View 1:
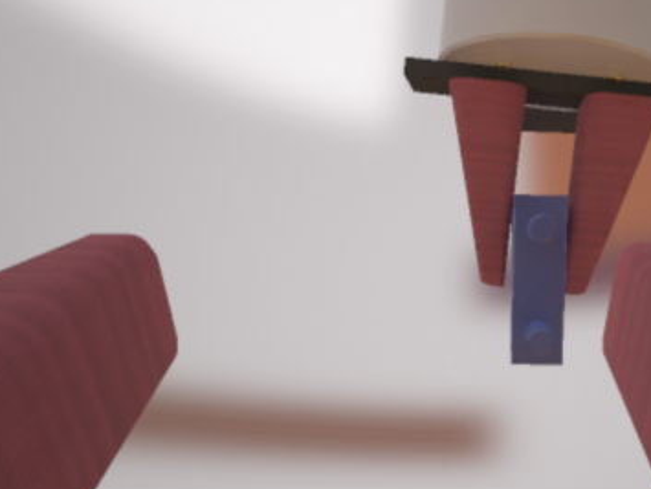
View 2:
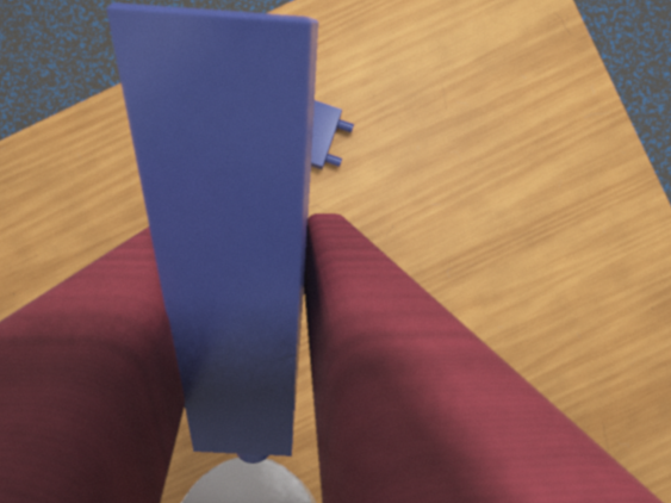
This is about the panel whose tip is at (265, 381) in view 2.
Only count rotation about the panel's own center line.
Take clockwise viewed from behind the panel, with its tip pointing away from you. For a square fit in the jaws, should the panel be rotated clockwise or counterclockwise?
counterclockwise
